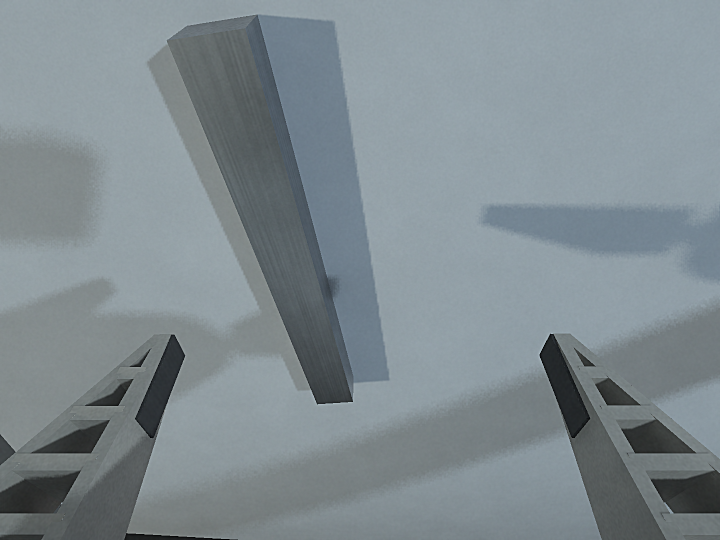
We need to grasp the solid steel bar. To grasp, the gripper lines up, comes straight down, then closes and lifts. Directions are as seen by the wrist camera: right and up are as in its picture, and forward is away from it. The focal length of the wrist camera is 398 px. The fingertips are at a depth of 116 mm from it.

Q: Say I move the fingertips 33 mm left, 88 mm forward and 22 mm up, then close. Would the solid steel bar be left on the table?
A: No.

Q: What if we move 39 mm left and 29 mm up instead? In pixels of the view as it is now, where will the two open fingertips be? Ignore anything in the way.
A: [45, 245] and [408, 244]

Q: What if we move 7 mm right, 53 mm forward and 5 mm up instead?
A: [253, 310] and [503, 310]

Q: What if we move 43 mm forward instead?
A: [228, 324] and [494, 324]

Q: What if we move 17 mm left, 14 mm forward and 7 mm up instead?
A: [147, 314] and [471, 313]

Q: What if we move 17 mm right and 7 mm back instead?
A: [232, 349] and [619, 348]

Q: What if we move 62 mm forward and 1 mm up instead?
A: [243, 316] and [479, 315]
